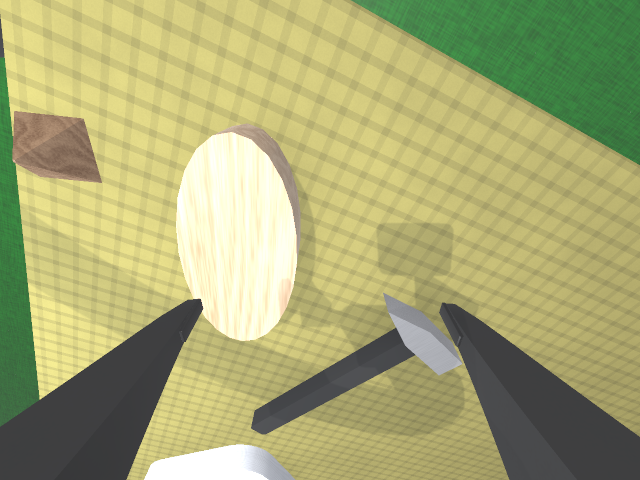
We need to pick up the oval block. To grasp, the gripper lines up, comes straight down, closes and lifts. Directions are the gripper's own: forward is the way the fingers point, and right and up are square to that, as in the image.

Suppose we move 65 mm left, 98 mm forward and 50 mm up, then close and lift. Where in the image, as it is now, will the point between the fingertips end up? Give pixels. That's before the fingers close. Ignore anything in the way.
(220, 133)

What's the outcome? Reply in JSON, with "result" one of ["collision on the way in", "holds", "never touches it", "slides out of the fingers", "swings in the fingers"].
{"result": "slides out of the fingers"}

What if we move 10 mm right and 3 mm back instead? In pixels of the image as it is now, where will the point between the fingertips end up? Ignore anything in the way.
(346, 311)

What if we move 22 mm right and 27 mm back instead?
(389, 365)

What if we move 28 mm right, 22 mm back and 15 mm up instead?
(410, 320)

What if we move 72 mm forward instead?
(322, 226)

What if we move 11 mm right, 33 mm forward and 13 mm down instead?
(343, 280)

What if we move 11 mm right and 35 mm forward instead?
(343, 258)

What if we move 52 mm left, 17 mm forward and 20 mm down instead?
(214, 310)

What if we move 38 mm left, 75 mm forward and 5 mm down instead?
(263, 229)
